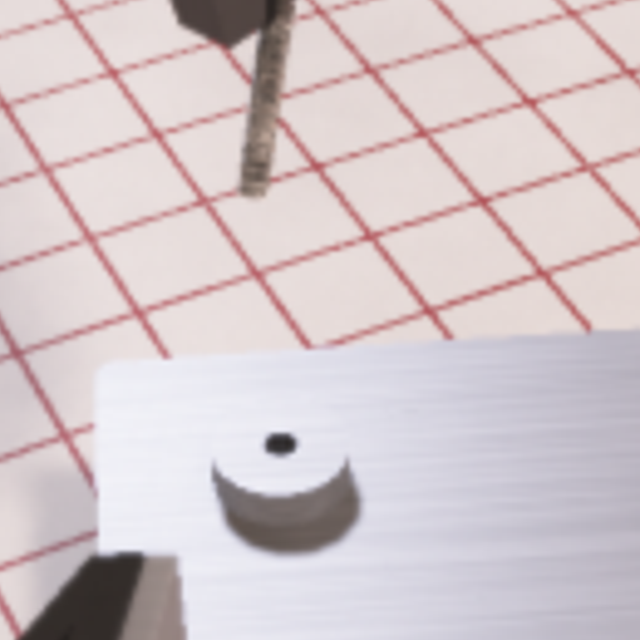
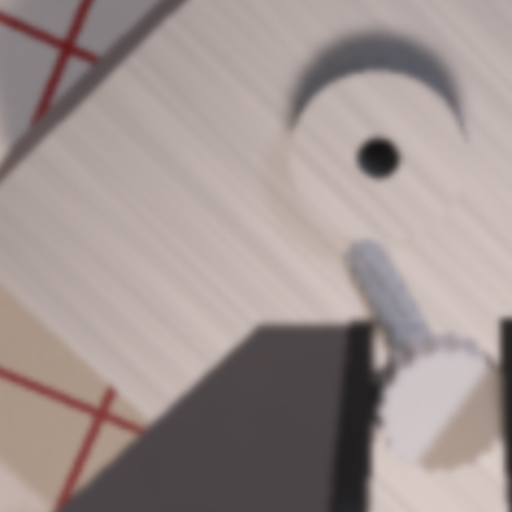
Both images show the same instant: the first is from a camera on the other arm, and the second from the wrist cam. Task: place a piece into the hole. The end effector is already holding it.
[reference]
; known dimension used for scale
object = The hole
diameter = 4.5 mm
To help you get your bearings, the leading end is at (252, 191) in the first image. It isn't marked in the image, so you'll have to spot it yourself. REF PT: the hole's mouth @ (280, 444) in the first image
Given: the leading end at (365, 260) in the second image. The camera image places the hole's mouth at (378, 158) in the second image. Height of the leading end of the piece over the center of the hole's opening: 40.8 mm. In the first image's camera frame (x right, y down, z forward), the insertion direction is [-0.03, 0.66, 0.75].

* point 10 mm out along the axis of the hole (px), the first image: (278, 388)
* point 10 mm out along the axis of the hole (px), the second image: (376, 186)
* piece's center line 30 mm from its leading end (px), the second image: (437, 397)
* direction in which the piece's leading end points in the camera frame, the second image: [-0.23, -0.40, 0.89]
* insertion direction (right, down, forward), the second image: [-0.03, -0.39, 0.92]
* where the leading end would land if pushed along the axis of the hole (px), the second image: (376, 132)
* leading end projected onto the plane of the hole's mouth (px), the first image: (263, 435)
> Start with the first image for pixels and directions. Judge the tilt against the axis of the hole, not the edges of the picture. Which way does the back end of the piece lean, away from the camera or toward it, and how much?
Away from the camera, 8.1 degrees.
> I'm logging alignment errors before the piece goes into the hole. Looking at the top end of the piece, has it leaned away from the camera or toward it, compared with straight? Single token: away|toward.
away
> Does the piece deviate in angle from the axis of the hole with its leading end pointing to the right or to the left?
left
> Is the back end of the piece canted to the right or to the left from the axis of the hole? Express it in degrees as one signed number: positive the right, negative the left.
8.6
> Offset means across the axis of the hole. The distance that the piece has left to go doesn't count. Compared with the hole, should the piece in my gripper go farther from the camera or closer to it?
It should go closer to the camera.
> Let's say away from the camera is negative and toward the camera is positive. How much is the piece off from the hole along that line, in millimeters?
-1.7 mm
